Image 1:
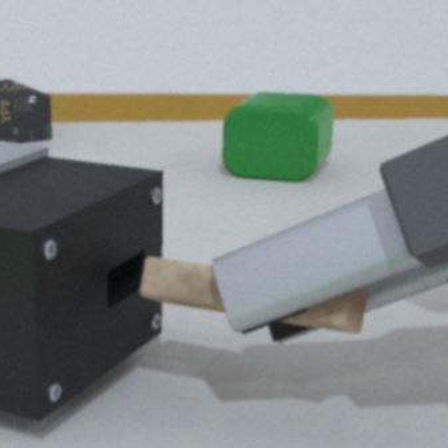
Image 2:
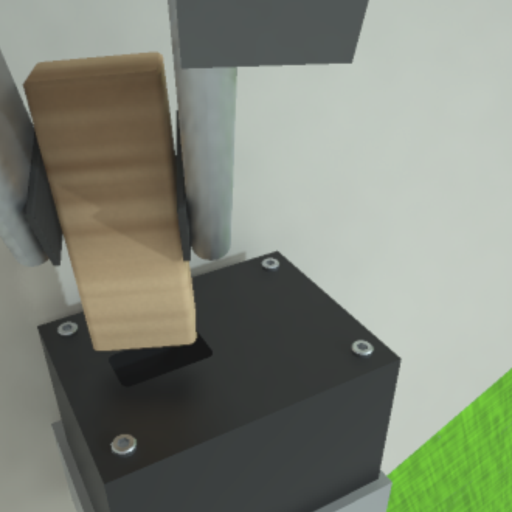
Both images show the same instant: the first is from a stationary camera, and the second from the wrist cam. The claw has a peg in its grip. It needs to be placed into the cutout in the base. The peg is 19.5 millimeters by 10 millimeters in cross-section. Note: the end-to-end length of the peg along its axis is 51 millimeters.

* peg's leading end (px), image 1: (156, 280)
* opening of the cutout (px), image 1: (126, 279)
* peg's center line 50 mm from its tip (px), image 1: (351, 309)
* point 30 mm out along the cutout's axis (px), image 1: (233, 298)
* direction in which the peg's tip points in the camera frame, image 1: [-0.87, -0.16, 0.46]
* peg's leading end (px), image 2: (146, 331)
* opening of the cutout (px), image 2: (160, 356)
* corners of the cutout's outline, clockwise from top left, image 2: (106, 357), (193, 326), (215, 355), (123, 389)
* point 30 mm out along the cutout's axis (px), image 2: (146, 227)
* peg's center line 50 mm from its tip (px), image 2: (96, 74)
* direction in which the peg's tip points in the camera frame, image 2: [0.08, 0.80, 0.60]
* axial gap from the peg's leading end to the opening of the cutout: 7 mm
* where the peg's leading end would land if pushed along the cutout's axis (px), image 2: (149, 360)
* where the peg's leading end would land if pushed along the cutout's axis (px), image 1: (131, 275)

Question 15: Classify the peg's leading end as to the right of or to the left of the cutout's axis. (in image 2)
left

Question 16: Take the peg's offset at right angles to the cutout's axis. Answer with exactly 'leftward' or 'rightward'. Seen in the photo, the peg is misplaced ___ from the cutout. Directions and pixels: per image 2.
leftward

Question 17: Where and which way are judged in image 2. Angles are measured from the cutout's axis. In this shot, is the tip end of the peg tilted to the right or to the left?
It's tilted to the right.

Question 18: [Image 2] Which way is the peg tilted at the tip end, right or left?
Right

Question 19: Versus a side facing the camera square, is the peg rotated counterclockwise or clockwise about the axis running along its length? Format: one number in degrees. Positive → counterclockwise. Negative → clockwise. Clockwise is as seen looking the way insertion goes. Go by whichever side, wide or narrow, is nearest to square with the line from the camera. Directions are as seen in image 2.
-10.9

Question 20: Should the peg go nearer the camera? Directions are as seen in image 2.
No

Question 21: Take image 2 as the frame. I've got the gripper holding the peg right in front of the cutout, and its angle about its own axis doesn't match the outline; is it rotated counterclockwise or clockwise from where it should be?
It's rotated 25.4° clockwise from where it should be.

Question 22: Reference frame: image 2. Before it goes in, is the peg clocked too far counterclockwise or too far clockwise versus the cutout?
clockwise

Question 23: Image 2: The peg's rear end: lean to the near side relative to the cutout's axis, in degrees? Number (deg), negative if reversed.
1.5

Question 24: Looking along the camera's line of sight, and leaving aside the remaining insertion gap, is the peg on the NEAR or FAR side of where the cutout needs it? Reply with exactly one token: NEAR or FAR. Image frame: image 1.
FAR

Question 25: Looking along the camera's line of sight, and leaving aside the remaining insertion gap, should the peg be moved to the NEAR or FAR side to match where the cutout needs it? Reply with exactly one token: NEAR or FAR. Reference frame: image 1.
NEAR

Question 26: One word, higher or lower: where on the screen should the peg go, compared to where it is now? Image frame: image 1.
lower

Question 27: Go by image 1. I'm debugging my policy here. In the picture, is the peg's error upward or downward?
Upward

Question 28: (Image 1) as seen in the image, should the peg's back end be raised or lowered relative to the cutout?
it should be lowered.
